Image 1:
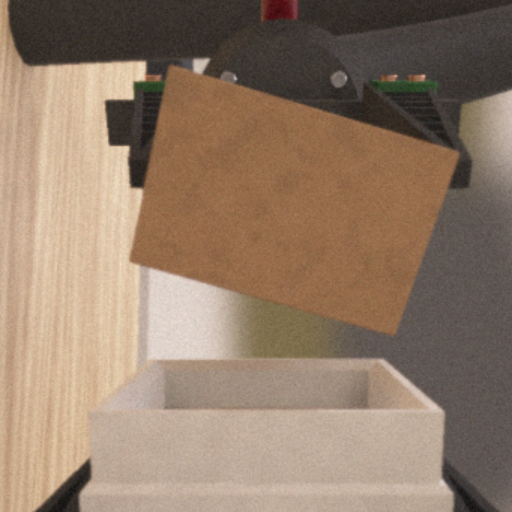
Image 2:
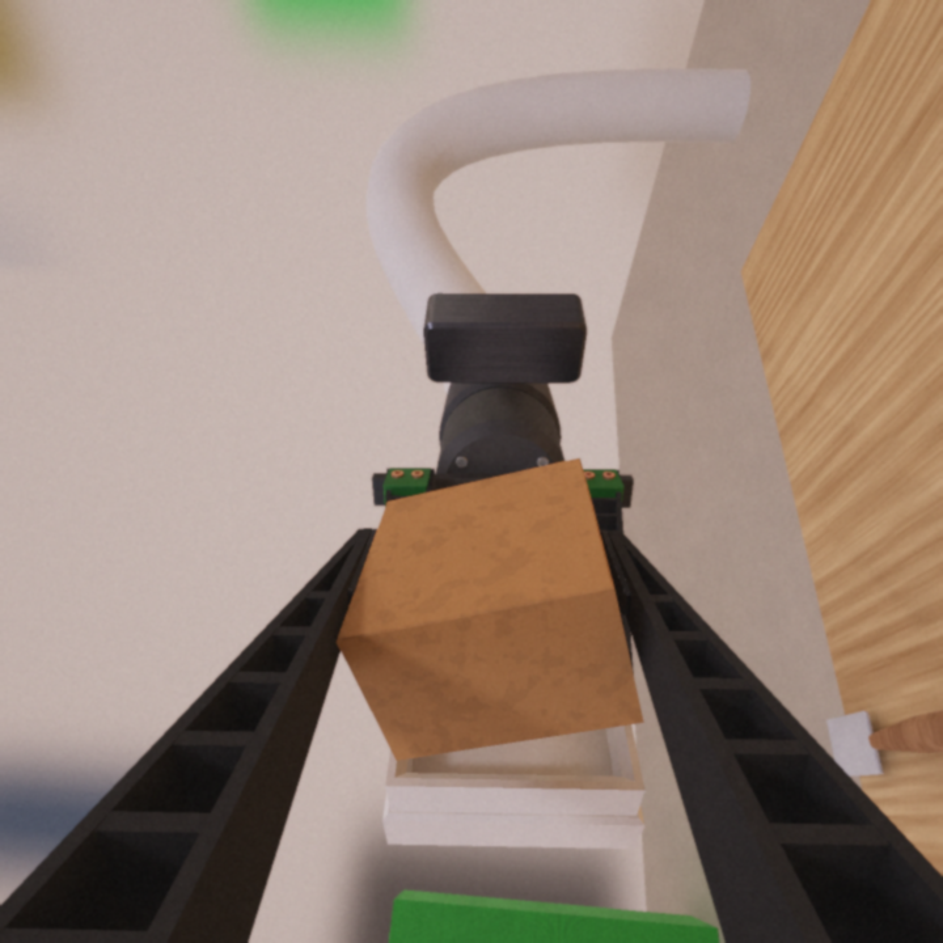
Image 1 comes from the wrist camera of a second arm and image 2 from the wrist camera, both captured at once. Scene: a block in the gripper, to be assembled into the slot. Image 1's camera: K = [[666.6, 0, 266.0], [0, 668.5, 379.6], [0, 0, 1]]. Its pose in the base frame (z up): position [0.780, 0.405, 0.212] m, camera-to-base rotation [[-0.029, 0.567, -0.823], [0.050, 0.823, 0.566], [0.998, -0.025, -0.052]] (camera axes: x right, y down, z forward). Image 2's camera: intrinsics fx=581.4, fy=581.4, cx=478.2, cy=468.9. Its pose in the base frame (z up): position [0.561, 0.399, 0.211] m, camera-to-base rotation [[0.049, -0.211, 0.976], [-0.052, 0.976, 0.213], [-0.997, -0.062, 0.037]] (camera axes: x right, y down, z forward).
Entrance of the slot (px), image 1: (266, 379)
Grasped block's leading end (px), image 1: (266, 273)
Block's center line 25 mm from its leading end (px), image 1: (305, 134)
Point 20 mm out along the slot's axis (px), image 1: (266, 266)
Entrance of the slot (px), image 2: (511, 674)
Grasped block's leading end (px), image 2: (514, 650)
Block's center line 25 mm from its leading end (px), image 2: (481, 550)
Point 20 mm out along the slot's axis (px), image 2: (513, 617)
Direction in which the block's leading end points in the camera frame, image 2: [0.27, 0.86, 0.42]
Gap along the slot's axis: 18.6 mm
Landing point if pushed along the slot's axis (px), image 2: (512, 703)
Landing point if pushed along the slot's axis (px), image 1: (266, 373)
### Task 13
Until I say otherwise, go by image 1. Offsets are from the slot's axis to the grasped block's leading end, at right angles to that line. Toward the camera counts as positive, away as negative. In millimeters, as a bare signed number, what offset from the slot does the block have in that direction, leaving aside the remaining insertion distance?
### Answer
-7.2
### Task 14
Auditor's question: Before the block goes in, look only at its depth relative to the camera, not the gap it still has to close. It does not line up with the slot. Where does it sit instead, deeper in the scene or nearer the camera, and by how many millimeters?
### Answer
Deeper in the scene, 7.2 mm
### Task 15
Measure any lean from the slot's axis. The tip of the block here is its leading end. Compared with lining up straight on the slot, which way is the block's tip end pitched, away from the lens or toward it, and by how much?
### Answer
Away from the lens, 10°
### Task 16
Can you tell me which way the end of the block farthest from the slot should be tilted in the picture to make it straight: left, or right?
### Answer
Left
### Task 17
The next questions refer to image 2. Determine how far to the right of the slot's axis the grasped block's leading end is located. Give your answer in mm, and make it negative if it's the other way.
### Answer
+0.5
